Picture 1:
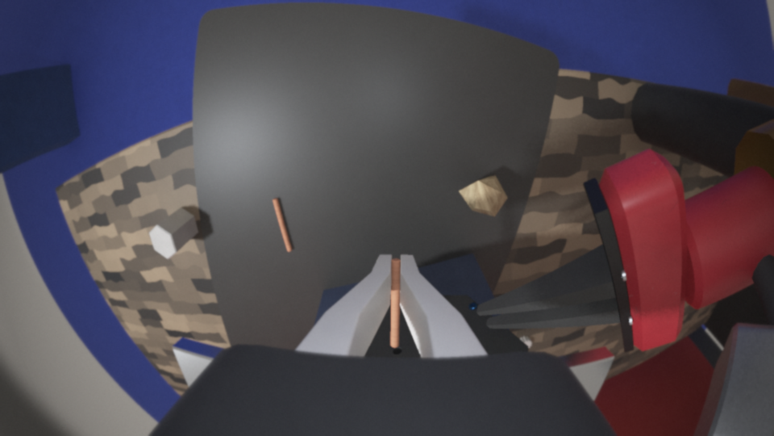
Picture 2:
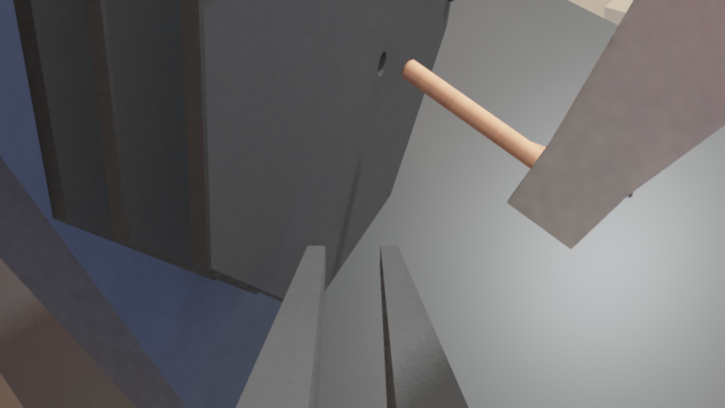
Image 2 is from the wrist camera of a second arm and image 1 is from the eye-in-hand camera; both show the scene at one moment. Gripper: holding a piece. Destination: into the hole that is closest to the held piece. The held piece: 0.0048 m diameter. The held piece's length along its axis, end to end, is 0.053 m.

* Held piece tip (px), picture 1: (394, 345)
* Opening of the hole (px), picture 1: (397, 350)
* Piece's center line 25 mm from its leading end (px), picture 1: (395, 308)
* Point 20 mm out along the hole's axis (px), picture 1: (387, 329)
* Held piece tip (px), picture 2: (406, 67)
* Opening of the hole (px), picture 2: (382, 64)
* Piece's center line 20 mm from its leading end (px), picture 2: (477, 117)
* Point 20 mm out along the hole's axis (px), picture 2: (465, 83)
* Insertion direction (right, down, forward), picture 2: [-0.93, -0.27, 0.25]
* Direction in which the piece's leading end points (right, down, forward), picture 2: [-0.78, -0.60, 0.19]
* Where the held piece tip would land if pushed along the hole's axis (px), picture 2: (382, 61)
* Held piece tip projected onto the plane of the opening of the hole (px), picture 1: (397, 351)
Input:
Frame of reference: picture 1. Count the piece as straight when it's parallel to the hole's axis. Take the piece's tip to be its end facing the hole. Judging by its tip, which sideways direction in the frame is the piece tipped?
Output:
Left
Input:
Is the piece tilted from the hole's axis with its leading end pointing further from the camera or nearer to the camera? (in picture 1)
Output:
Nearer
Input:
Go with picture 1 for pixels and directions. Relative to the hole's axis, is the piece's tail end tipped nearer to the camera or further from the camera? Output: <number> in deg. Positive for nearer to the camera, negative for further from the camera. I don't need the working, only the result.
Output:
-9
